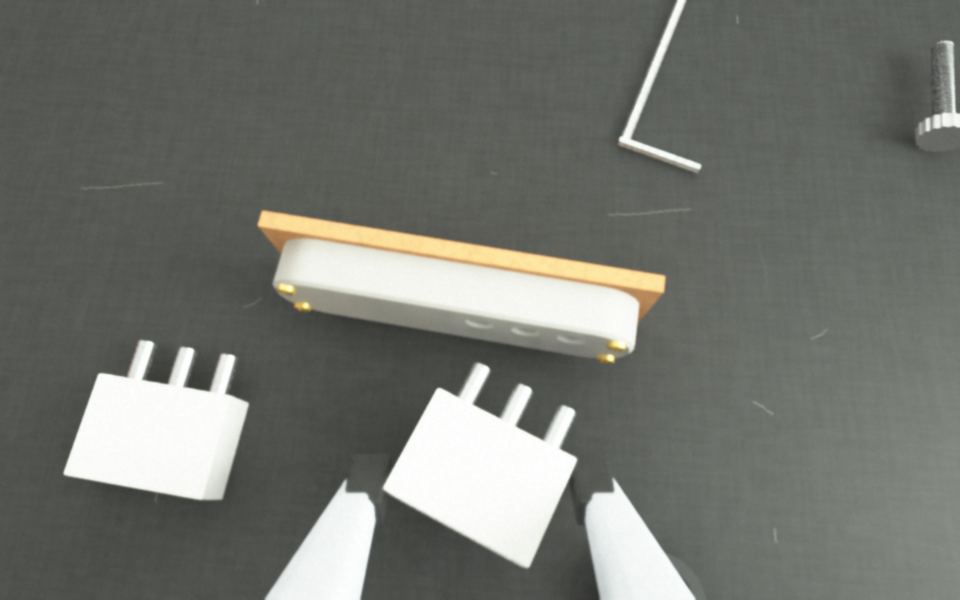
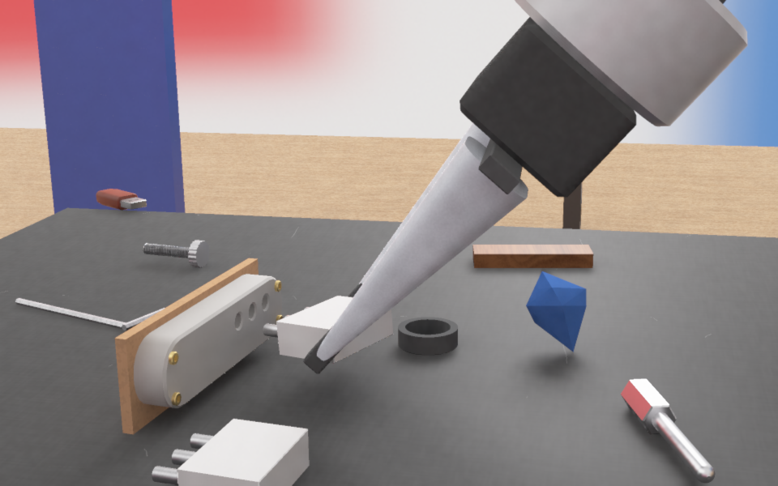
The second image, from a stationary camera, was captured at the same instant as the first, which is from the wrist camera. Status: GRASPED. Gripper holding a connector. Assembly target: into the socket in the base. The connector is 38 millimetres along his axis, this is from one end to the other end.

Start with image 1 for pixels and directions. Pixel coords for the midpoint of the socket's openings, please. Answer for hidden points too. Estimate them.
[525, 331]

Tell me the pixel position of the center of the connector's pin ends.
[524, 388]

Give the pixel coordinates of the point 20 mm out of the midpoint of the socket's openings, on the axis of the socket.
[512, 408]

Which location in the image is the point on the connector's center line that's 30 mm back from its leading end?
[470, 497]

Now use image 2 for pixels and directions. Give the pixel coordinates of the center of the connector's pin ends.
[287, 321]

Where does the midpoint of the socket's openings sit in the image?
[252, 311]

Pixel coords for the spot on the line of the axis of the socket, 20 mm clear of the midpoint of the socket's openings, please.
[299, 316]

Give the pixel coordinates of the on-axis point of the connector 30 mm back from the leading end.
[346, 329]

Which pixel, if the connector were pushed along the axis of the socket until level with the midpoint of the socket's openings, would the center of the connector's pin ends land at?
[255, 317]

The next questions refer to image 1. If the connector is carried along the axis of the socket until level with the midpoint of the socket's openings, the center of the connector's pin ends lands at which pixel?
[532, 336]

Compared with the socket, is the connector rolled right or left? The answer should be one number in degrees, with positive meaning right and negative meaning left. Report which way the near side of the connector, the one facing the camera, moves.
+1

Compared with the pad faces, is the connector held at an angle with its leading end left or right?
right

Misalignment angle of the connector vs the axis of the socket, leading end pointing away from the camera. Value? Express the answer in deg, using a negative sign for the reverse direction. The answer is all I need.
+5

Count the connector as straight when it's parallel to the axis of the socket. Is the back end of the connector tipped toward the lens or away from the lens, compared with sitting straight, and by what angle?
Toward the lens, 5°

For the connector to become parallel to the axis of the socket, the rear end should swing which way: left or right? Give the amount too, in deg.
right, 17°

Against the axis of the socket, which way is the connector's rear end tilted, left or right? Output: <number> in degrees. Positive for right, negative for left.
-17

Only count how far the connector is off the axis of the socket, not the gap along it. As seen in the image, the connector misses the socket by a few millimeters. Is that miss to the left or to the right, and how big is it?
To the right, 2.0 mm

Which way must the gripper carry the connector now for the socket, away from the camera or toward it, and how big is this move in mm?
Toward the camera, 3.4 mm.

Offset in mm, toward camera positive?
-3.4 mm

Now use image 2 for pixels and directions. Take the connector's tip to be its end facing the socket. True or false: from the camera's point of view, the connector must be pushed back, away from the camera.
False

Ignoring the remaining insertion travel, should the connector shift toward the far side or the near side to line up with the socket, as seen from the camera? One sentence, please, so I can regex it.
It should shift toward the near side.

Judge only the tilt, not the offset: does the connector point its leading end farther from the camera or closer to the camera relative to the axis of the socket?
farther

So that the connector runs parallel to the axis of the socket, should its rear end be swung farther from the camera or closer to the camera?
farther
